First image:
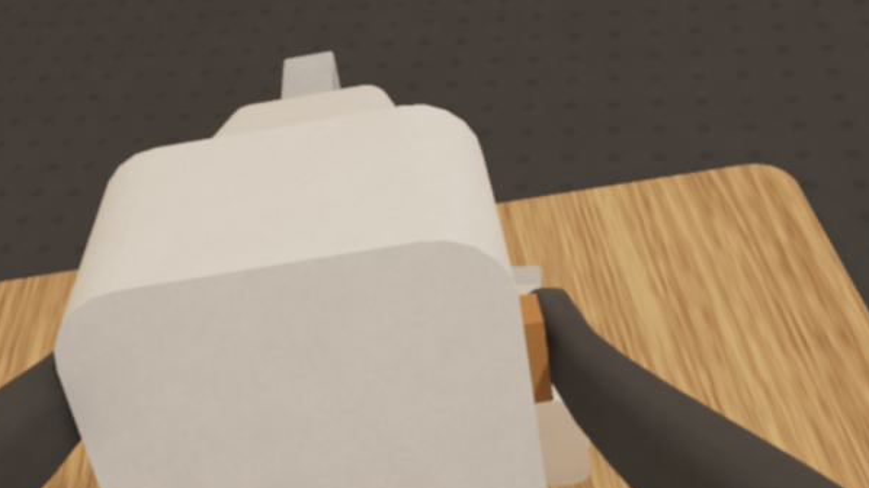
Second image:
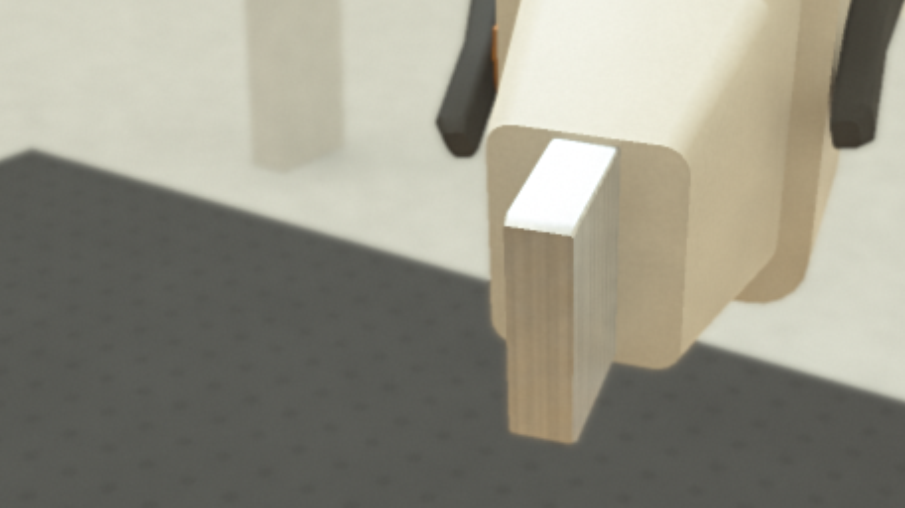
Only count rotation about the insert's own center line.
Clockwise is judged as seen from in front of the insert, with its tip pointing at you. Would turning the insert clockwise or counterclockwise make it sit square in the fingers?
counterclockwise
